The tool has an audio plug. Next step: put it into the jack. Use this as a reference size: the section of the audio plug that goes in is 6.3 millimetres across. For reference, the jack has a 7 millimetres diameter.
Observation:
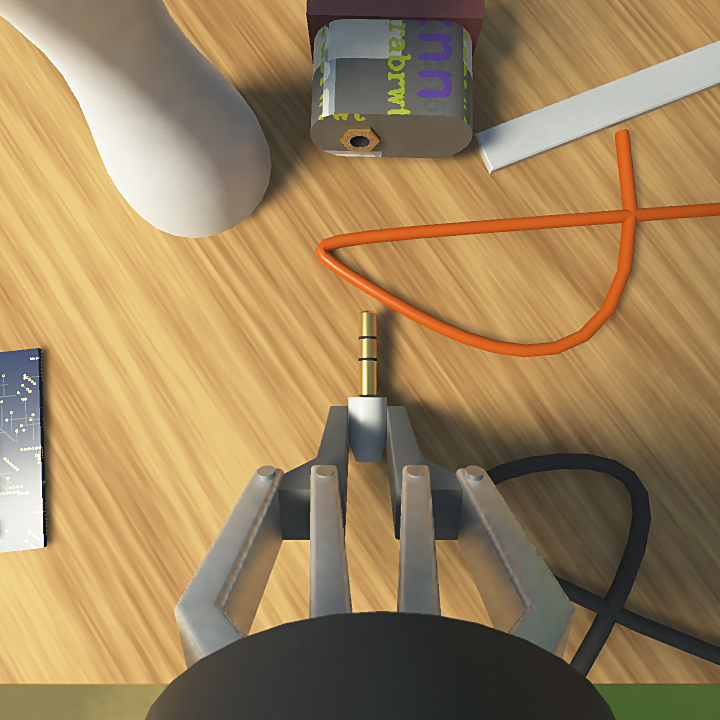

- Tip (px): (367, 311)
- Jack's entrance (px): (359, 141)
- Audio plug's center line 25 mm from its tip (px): (367, 382)
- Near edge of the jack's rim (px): (359, 135)
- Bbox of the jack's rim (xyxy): [349, 135, 369, 147]
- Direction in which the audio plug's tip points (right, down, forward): [0.00, -1.00, 0.09]
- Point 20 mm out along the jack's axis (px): (358, 196)
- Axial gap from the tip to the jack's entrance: 58.6 mm
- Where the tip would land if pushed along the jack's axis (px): (370, 155)
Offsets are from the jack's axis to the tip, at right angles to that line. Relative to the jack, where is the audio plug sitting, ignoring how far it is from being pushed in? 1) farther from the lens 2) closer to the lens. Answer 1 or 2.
1
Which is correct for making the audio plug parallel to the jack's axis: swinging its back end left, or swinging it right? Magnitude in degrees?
Left, 1°
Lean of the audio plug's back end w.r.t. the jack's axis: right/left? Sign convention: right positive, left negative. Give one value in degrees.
1
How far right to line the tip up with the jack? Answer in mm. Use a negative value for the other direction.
-4.1
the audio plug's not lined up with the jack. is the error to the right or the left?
to the right
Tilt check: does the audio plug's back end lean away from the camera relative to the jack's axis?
Yes
